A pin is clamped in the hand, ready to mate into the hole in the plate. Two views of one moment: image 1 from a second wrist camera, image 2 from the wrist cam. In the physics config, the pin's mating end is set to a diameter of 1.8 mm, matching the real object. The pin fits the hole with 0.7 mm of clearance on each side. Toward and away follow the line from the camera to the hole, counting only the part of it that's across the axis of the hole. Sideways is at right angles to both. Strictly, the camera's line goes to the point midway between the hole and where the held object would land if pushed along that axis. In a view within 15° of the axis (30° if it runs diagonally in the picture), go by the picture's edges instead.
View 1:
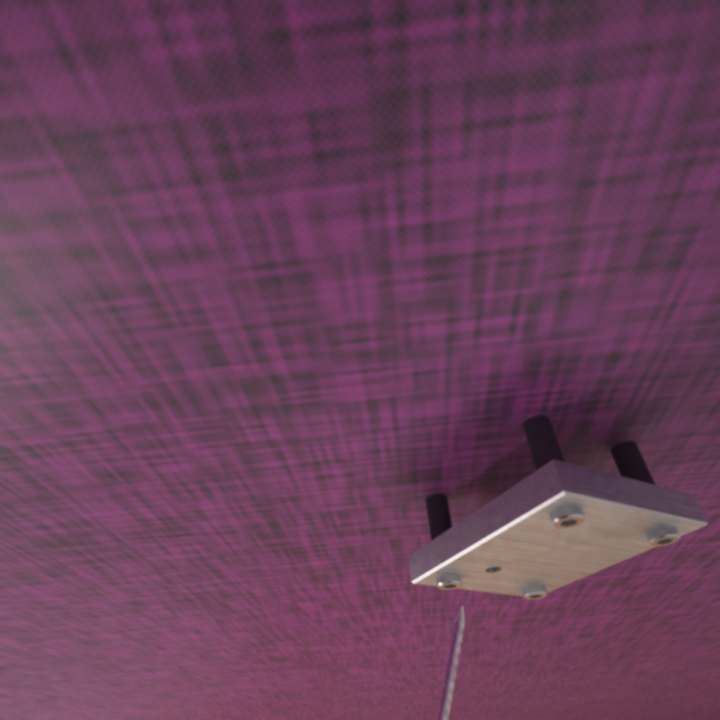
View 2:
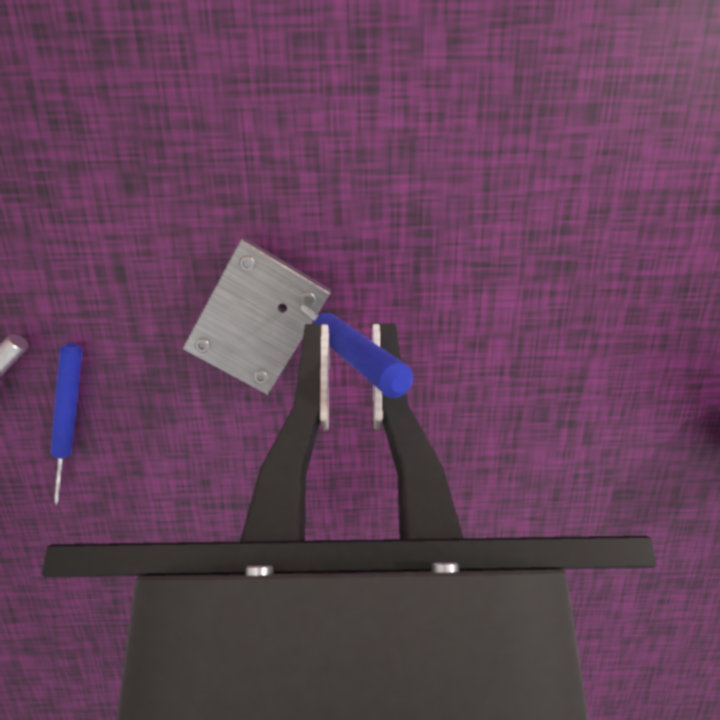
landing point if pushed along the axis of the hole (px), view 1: (457, 575)
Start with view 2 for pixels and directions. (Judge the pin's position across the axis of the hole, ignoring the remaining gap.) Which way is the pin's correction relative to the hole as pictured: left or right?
Left
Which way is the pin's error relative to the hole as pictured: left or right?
Right
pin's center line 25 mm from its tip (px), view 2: (324, 324)
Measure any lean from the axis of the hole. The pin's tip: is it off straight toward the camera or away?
Away, by 10°.
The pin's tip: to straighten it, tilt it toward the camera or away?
Toward, by 10°.
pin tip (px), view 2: (301, 306)
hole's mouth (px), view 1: (493, 569)
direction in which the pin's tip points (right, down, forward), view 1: [0.30, -0.77, 0.57]
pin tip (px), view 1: (462, 605)
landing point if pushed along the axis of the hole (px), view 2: (302, 302)
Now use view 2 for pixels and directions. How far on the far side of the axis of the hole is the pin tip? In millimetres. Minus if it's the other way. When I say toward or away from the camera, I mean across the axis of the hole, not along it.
-5
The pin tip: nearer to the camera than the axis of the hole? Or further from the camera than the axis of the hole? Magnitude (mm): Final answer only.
5 mm nearer
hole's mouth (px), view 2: (282, 308)
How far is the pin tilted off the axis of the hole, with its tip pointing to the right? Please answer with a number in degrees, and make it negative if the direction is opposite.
-18
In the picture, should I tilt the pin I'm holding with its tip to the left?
No
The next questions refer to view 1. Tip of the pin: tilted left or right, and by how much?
Right by 21°
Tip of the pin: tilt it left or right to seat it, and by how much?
Left by 21°
